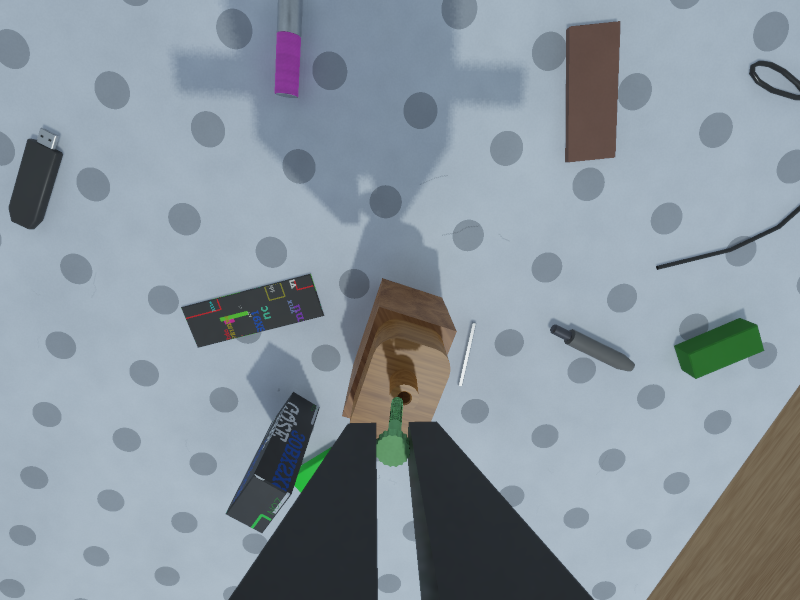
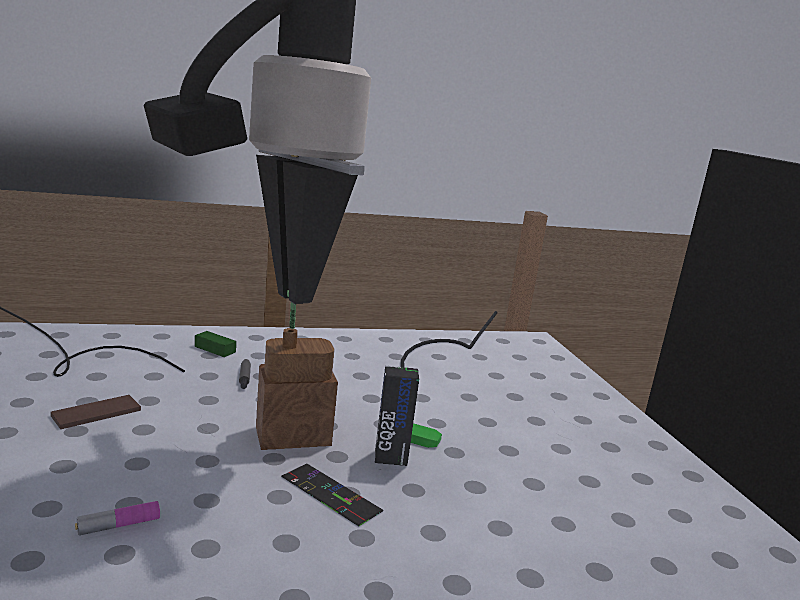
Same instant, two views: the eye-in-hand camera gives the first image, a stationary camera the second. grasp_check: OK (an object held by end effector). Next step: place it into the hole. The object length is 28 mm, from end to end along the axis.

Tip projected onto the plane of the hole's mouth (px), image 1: (397, 397)
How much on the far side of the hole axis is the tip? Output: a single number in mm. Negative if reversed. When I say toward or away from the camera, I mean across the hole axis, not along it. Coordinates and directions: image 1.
0
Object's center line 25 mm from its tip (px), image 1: (393, 445)
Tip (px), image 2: (292, 327)
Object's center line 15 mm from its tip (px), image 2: (293, 308)
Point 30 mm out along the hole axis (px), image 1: (407, 453)
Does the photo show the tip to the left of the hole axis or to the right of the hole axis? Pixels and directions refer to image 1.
Left
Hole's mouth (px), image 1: (404, 398)
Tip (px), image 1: (397, 402)
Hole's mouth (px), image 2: (290, 330)
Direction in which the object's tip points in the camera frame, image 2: [-0.11, 0.92, 0.37]
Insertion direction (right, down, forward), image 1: [-0.01, -0.27, 0.96]
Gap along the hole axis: 3 mm
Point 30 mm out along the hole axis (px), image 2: (293, 290)
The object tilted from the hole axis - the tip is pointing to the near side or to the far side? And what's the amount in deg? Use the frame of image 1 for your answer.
Far side, 2°
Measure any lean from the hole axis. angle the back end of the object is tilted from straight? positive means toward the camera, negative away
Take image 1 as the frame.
+2°
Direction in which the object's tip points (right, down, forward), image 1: [0.04, -0.23, 0.97]
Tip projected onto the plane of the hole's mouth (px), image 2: (291, 331)
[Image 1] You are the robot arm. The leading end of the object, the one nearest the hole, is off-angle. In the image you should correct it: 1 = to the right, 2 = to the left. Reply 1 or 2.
2
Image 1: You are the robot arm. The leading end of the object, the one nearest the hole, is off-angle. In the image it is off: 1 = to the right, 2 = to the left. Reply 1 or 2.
1
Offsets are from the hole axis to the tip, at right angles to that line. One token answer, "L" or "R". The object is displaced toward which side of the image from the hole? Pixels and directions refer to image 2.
R
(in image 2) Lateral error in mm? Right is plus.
1 mm
